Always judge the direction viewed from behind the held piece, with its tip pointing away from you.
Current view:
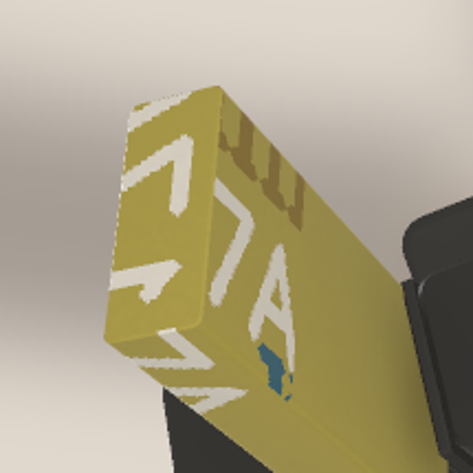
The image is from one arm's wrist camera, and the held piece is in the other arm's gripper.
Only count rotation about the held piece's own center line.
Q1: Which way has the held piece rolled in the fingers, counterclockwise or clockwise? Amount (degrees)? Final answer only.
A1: Counterclockwise, 11°
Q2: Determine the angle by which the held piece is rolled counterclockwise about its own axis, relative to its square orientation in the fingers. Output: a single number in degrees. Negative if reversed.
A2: +11
